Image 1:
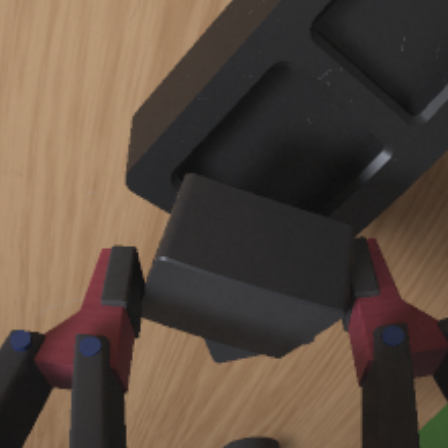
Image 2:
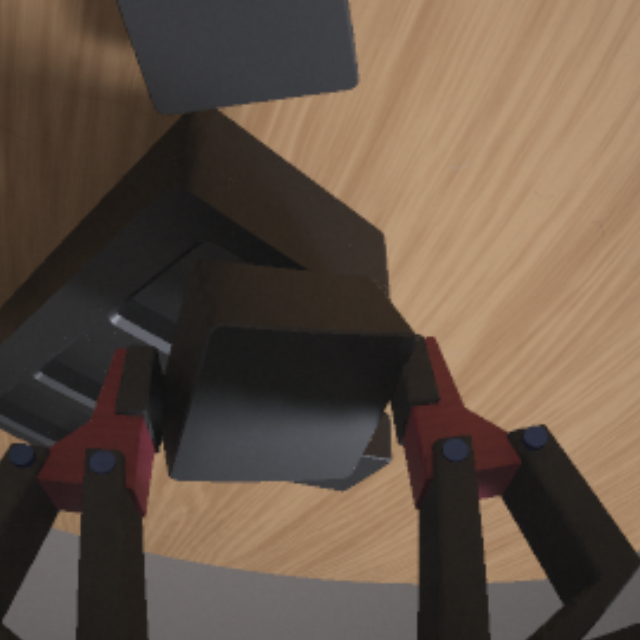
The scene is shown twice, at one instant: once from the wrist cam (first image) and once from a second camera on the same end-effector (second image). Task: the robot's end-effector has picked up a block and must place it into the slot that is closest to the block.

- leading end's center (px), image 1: (248, 239)
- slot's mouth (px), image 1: (285, 166)
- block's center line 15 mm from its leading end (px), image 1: (235, 291)
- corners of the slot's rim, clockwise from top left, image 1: (283, 64), (390, 150), (286, 246), (173, 180)
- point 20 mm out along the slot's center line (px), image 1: (303, 215)
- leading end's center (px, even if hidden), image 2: (264, 346)
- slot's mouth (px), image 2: (222, 325)
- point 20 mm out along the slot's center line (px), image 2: (211, 393)
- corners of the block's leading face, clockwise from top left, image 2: (194, 258), (374, 277), (318, 412), (157, 407)
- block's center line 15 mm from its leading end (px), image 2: (282, 391)
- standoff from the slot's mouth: 13.7 mm
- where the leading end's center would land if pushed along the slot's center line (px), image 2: (269, 299)
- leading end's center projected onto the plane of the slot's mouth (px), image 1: (241, 205)

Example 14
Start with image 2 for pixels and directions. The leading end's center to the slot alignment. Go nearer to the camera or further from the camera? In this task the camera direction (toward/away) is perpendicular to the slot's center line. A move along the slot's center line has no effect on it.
further

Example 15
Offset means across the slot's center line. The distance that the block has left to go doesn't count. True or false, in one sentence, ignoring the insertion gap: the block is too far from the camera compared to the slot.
False, it is not too far from the camera.

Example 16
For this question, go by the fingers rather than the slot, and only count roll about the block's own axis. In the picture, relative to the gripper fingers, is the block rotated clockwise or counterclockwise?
It's rotated clockwise.

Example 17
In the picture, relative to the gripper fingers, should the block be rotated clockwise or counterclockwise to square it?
It should be rotated counterclockwise.

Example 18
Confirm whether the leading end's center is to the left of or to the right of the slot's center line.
right

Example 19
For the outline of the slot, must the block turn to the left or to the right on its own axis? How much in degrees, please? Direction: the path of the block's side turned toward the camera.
24° right

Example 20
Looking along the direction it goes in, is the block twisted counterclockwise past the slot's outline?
Yes.

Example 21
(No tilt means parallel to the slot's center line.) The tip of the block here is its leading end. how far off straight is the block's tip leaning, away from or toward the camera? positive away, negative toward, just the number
+19°

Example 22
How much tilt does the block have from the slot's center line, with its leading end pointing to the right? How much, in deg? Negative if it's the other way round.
-17

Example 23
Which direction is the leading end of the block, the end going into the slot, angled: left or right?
left

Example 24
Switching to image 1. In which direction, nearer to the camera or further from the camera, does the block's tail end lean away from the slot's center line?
further
